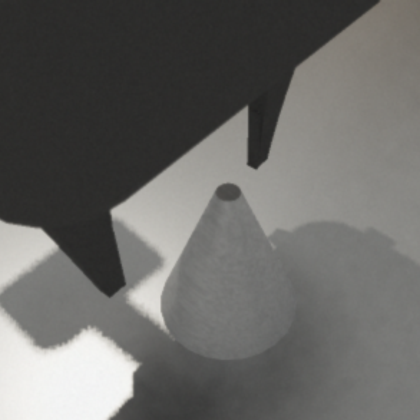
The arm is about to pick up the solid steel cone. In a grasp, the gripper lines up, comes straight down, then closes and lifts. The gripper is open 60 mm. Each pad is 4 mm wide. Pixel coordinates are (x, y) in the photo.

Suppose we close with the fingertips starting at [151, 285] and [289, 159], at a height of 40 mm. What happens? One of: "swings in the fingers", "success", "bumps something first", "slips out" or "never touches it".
success
